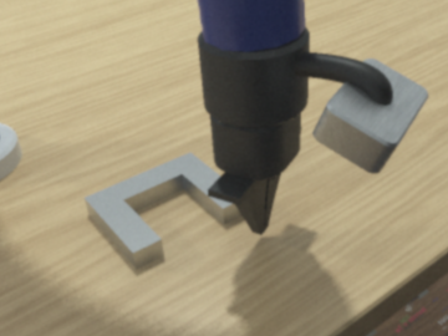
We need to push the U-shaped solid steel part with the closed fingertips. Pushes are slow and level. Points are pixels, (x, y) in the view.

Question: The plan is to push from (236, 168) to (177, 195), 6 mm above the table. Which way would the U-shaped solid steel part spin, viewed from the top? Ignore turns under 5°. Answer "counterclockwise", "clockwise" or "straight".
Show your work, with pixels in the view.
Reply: In the view, it goes mostly left.
The center of mass is at (161, 200).
The push's line passes through the center of mass.
Pushing left, through the center of mass, slides it with almost no turn.
Answer: straight
